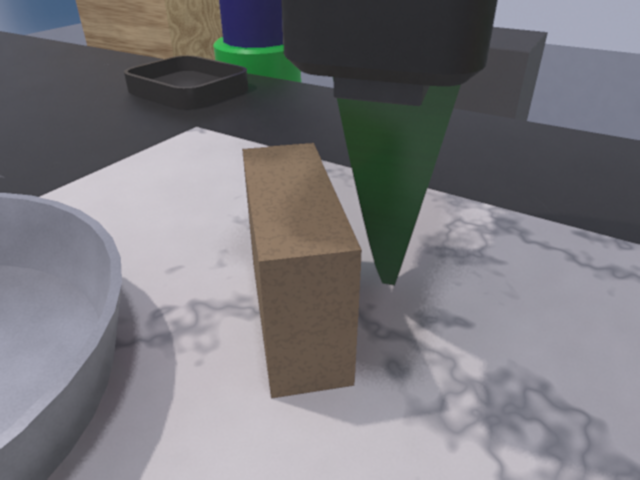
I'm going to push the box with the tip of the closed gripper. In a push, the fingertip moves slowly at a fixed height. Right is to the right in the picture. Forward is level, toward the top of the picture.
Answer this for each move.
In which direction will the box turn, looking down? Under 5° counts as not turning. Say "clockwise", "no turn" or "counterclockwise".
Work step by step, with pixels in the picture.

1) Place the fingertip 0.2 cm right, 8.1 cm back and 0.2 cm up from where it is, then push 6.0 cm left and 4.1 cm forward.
Center of mass: [294, 258]
Path: [432, 445] to [242, 341]
Looking along the push, its line passes 2.8 cm left of the center of mass.
Pushing on the left turns it clockwise.
Answer: clockwise
